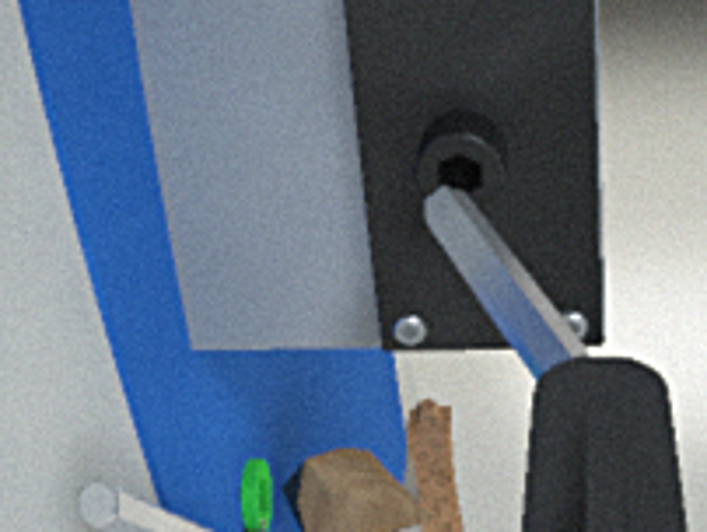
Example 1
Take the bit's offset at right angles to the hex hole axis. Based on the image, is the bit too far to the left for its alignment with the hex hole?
Yes
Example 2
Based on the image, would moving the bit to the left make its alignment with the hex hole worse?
Yes
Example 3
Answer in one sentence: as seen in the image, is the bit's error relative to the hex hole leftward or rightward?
Its error is leftward.
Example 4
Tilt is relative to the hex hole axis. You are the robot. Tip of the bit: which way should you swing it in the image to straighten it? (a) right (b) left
a
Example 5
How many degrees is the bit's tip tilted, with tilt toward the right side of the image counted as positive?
-21°
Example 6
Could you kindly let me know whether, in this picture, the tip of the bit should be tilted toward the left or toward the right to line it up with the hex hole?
The tip should be tilted toward the right.
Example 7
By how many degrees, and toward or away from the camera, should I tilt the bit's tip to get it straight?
5 degrees, toward the camera.
